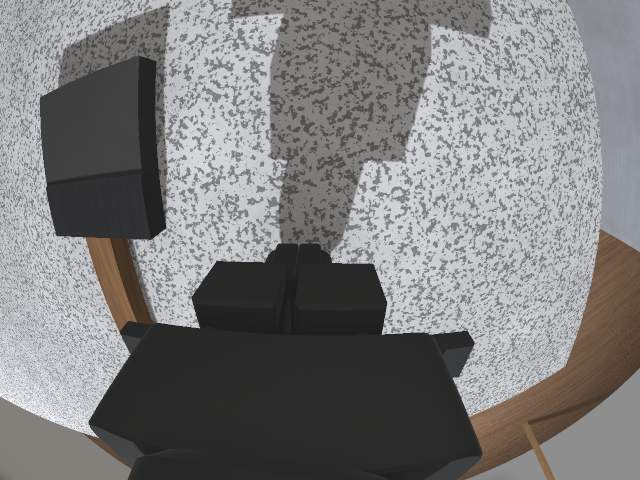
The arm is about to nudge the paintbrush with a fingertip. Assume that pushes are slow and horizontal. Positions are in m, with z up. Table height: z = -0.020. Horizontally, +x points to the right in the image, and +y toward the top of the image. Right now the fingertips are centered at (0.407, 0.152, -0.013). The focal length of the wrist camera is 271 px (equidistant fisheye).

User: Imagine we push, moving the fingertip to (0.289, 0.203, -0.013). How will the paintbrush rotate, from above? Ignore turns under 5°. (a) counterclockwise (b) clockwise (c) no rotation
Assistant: a
